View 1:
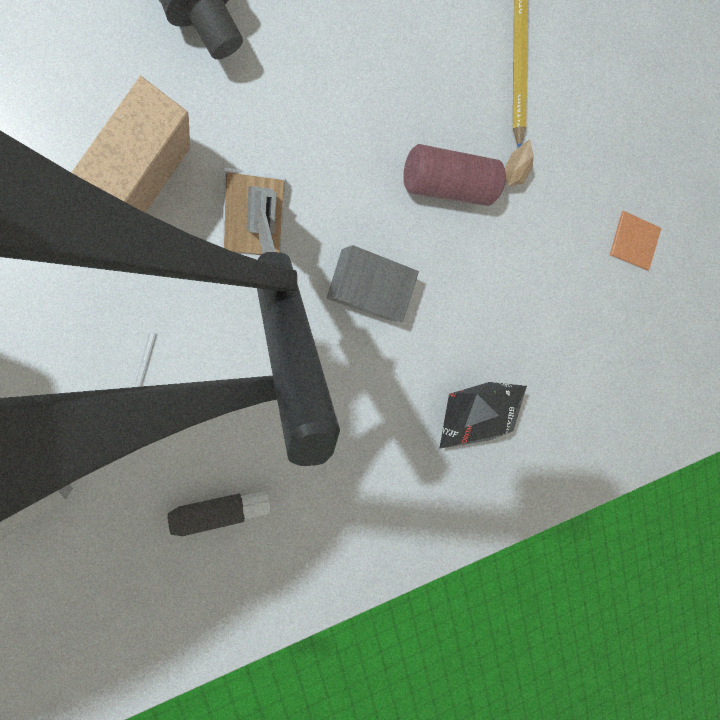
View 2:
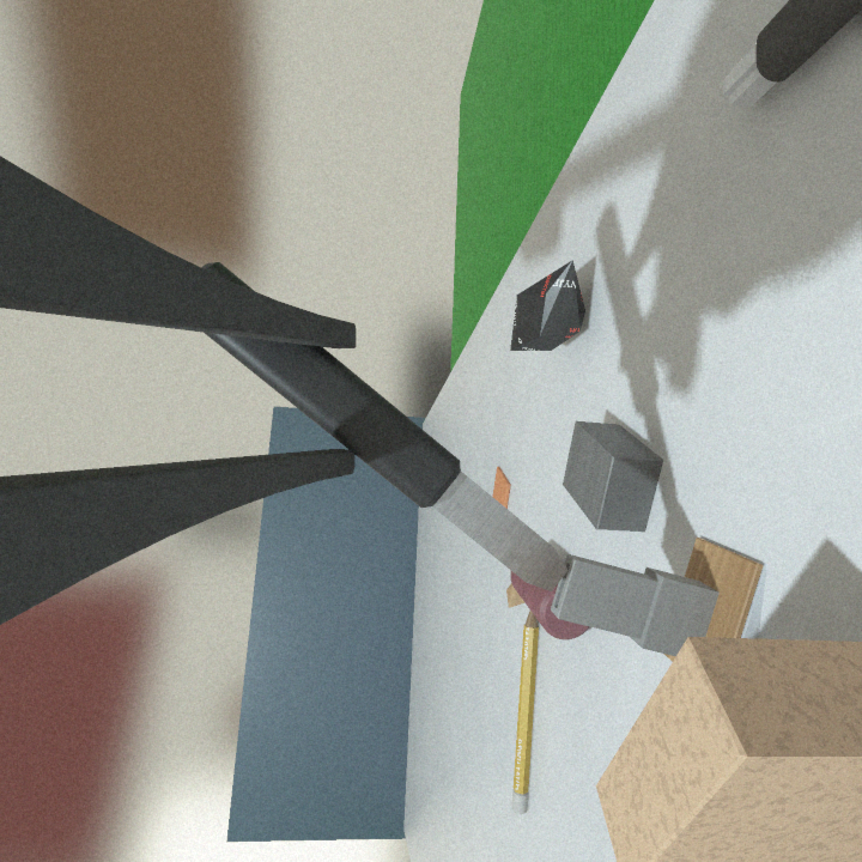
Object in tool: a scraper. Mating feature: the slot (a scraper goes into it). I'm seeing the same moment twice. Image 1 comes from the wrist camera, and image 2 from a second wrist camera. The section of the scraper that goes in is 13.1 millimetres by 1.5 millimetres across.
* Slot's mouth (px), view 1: [268, 212]
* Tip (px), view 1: [260, 216]
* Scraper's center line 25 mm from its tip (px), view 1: [266, 244]
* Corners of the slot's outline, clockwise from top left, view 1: [266, 196], [271, 197], [269, 228], [264, 228]
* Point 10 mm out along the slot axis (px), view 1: [271, 213]
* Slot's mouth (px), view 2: [562, 585]
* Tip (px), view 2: [559, 580]
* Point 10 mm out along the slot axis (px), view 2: [531, 577]
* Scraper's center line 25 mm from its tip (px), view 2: [495, 528]
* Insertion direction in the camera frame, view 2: [0.95, 0.27, 0.14]
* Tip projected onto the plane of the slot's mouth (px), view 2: [568, 583]
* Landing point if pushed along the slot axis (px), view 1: [259, 216]

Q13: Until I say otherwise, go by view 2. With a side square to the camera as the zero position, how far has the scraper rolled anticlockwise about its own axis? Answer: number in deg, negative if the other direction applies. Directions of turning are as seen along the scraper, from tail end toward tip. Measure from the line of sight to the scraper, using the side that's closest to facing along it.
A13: -1.3

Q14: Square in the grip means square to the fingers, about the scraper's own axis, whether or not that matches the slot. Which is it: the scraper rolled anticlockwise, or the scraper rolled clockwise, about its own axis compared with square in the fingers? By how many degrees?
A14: 0.8° anticlockwise

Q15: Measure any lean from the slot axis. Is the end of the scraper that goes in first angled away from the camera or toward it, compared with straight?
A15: away

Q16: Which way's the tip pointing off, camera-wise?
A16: Away from the camera.

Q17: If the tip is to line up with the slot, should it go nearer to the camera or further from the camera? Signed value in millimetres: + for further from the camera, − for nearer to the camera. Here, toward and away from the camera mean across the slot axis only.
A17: 4

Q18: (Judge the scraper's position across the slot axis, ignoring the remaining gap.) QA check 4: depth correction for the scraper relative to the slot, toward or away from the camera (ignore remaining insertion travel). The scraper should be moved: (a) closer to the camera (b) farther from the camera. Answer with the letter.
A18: b

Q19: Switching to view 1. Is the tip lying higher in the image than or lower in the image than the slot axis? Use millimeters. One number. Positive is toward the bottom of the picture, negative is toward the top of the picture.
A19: 2
